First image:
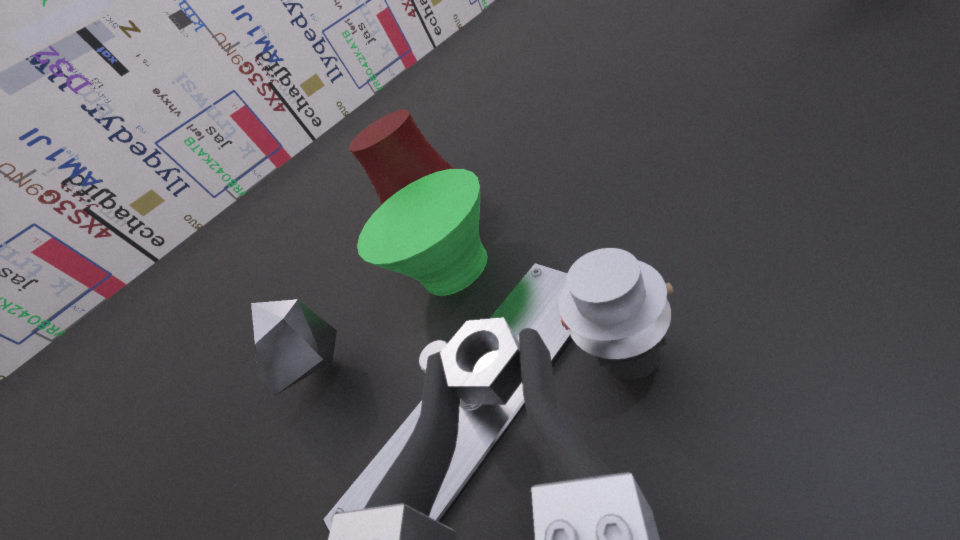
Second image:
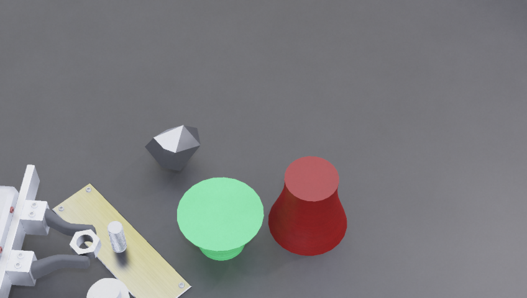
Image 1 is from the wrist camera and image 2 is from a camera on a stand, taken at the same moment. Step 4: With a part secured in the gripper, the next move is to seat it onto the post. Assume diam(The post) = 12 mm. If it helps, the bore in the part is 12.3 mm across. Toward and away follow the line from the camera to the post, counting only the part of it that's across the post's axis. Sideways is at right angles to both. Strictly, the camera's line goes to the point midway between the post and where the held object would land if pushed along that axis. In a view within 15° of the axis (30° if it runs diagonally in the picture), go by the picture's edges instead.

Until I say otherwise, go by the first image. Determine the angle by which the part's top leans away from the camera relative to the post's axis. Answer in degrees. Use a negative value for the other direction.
-0.4

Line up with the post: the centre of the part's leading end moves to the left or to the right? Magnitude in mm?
left, 9.9 mm

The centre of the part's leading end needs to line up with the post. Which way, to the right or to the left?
left

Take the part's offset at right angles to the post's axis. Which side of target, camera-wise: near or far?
Near.

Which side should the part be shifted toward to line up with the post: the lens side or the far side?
the far side
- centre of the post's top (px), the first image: (433, 354)
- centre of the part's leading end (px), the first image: (493, 370)
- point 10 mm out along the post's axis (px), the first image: (417, 337)
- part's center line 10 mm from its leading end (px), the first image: (477, 350)
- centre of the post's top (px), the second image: (114, 227)
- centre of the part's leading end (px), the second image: (86, 248)
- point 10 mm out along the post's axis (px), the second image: (113, 220)
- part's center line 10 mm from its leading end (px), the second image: (84, 241)
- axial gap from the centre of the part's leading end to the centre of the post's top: 6.6 mm
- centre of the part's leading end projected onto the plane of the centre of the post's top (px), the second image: (88, 253)
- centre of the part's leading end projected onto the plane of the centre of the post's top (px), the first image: (502, 382)
